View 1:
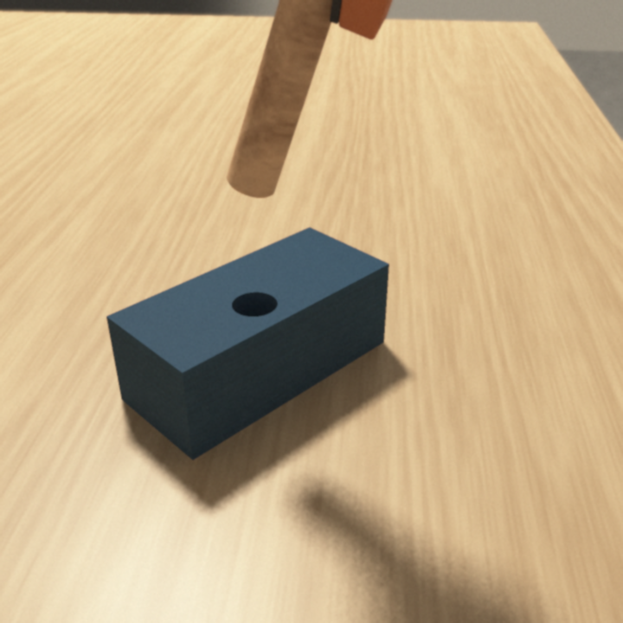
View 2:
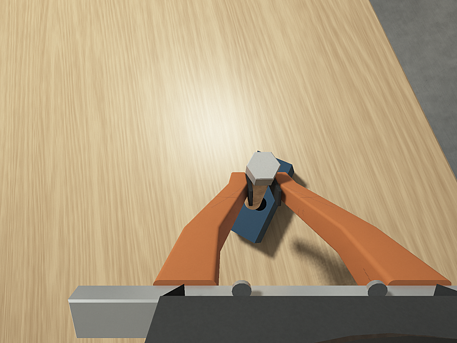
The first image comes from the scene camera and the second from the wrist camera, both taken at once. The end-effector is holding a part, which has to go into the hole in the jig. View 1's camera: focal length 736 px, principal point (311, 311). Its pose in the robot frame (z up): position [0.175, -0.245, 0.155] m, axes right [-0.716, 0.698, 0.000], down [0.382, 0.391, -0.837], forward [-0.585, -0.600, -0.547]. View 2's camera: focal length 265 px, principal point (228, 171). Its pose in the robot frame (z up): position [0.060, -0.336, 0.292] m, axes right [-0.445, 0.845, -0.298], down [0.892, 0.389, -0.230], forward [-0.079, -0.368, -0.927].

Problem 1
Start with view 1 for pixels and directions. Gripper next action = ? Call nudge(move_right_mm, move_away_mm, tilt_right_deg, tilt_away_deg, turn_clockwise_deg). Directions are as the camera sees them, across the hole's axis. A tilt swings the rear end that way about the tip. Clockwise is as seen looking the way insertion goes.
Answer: nudge(-0.2, 3.8, -19, -1, 0)
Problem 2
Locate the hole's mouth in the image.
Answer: (254, 304)
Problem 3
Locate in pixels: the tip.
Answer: (249, 188)
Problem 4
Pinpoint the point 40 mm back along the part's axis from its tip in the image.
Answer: (295, 43)
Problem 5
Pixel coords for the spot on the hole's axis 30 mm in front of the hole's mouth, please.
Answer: (250, 215)
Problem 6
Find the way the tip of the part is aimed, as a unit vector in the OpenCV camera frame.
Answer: [-0.32, 0.82, 0.48]
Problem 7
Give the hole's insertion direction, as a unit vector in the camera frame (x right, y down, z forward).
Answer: [0.00, 0.84, 0.55]
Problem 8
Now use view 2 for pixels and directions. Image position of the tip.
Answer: (252, 202)
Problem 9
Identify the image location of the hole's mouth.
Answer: (259, 203)
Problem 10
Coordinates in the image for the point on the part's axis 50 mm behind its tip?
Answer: (258, 181)
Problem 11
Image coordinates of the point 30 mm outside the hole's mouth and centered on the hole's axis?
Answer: (253, 199)
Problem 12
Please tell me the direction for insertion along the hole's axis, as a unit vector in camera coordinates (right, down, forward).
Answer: [0.30, 0.23, 0.93]
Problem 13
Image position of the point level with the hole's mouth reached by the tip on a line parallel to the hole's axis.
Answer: (261, 207)
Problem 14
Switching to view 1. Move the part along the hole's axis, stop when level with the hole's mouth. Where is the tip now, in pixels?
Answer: (255, 310)
